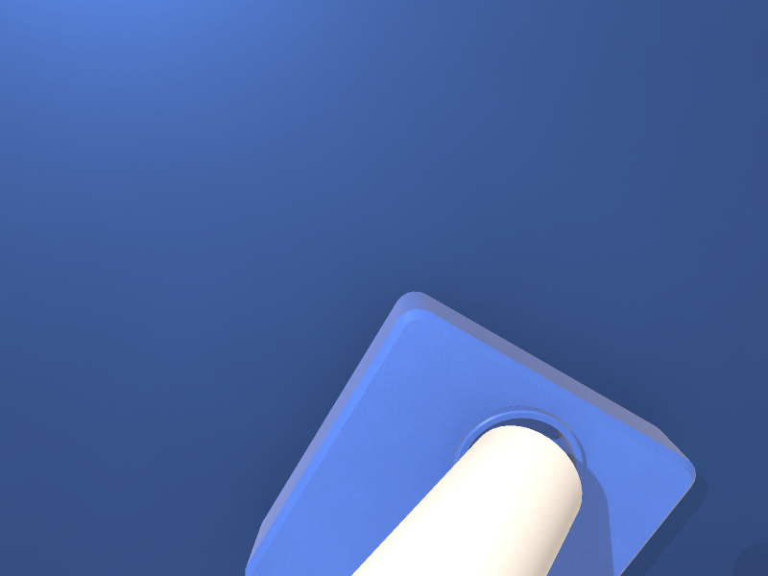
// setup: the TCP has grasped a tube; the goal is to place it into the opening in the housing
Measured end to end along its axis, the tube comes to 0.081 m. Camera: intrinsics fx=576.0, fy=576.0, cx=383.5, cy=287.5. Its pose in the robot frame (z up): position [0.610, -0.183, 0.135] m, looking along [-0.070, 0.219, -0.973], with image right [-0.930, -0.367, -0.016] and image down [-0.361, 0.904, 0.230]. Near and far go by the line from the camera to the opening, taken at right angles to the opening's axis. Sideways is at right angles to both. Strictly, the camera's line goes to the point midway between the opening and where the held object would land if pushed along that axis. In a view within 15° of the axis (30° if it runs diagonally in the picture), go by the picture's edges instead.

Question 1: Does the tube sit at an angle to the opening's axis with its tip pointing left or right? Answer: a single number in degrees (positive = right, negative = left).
30

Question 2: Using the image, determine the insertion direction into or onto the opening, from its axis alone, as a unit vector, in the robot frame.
[0.00, 0.00, -1.00]

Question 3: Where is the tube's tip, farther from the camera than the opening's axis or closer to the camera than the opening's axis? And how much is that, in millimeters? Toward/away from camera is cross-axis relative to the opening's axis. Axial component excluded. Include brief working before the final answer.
Tip at (523, 479), opening at (519, 470)
Gap along the axis ≈ 6.9 mm
Pushed straight in, it lands at (516, 463)
Its miss has a component of 7.5 px closer to the camera
Scale that way ≈ 3.87 px/mm
Offset = 7.5 / 3.87 = 1.9 mm
Final answer: Closer, 1.9 mm

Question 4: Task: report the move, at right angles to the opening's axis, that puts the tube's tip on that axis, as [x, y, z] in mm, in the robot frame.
[-1.3, 1.4, 0.0]

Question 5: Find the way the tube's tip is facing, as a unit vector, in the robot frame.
[-0.48, -0.22, -0.85]
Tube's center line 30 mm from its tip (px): (465, 562)
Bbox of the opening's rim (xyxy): [462, 418, 576, 519]
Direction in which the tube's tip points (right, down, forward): [0.54, -0.22, 0.81]
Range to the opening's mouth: 14.4 cm
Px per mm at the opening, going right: 4.3
